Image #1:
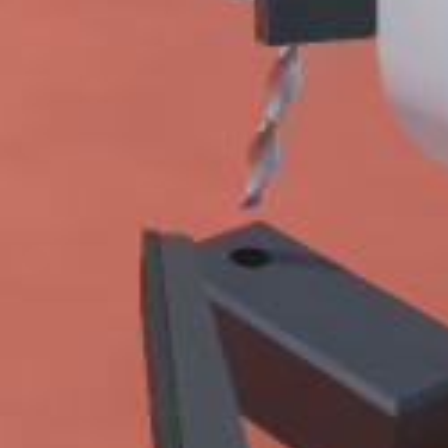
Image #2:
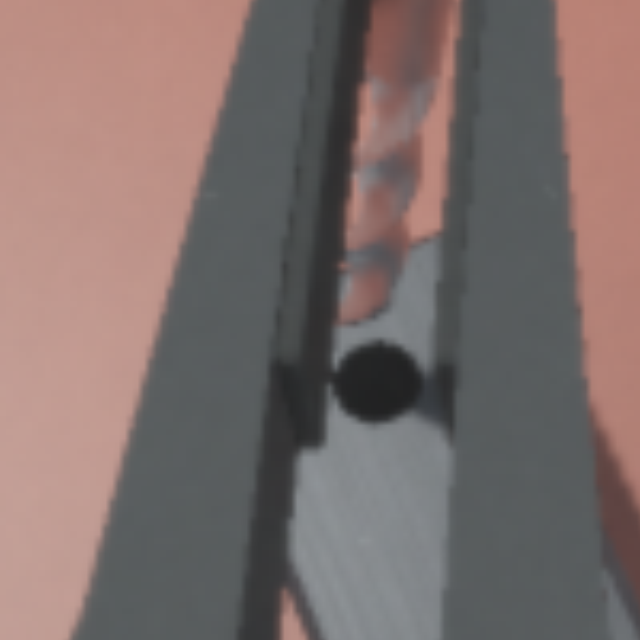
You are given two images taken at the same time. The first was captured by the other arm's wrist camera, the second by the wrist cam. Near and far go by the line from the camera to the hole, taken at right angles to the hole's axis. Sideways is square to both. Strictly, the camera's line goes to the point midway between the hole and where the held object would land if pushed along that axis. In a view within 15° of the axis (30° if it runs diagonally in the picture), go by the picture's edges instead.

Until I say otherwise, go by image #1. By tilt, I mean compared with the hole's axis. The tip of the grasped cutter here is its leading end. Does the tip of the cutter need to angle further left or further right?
Further right
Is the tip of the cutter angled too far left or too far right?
Too far left
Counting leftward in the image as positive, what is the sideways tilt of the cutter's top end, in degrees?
-10.9°
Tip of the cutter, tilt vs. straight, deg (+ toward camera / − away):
2.9°
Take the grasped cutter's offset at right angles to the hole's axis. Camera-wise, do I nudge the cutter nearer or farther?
nearer
